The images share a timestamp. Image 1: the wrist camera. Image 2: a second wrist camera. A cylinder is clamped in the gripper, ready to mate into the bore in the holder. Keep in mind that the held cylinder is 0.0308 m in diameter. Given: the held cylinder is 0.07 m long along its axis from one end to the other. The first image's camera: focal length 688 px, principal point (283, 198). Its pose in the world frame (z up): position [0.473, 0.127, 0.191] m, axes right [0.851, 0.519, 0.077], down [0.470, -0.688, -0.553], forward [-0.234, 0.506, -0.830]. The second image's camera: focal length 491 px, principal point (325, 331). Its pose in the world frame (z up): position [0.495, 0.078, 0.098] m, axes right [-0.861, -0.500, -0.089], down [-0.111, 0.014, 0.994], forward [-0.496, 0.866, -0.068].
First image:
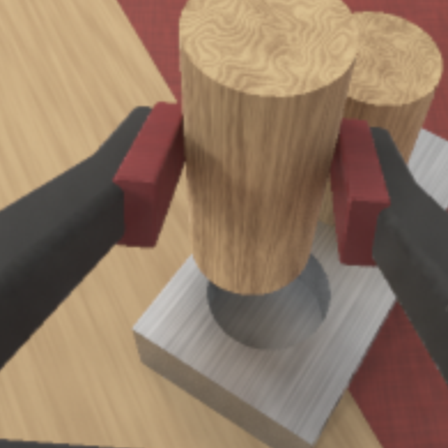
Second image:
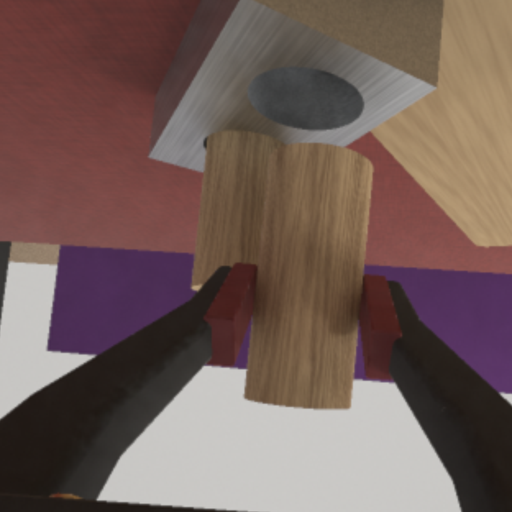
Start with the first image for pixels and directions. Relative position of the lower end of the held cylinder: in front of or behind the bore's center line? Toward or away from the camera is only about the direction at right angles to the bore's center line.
behind

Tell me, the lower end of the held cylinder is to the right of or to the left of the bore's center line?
left

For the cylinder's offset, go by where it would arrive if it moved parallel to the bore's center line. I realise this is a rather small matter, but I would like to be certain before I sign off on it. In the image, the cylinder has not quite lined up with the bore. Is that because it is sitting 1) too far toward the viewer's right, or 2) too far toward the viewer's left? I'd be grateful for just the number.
2
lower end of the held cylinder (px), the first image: (251, 239)
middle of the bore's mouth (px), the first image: (269, 290)
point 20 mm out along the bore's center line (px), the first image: (274, 254)
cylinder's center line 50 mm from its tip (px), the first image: (262, 107)
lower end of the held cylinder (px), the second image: (321, 165)
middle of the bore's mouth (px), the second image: (305, 102)
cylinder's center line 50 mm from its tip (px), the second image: (304, 333)
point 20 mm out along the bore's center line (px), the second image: (299, 170)
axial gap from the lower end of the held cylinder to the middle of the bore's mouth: 16 mm
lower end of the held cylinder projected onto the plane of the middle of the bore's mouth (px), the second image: (325, 115)
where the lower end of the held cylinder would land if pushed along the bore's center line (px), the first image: (249, 268)
